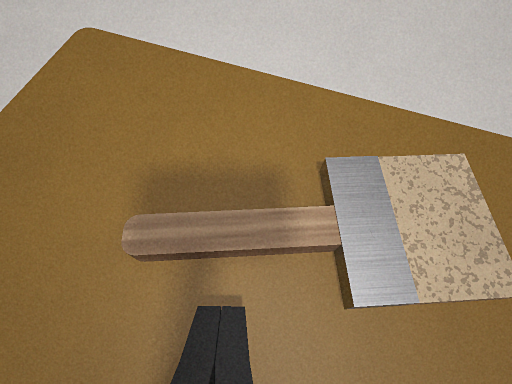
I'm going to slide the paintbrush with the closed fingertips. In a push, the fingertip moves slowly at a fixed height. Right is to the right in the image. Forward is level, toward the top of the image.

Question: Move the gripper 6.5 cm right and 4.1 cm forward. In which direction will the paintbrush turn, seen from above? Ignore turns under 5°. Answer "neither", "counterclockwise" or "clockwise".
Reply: neither
